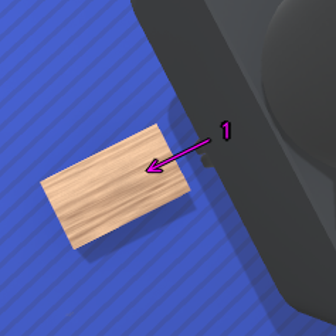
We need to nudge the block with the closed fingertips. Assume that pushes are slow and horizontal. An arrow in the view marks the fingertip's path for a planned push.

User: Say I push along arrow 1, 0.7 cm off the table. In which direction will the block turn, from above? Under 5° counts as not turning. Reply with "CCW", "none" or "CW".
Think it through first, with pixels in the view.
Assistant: The push goes from (208, 140) to (148, 170).
In the view, it goes mostly left.
The center of mass is at (112, 188).
The push's line passes through the center of mass.
Pushing left, through the center of mass, slides it with almost no turn.
Answer: none
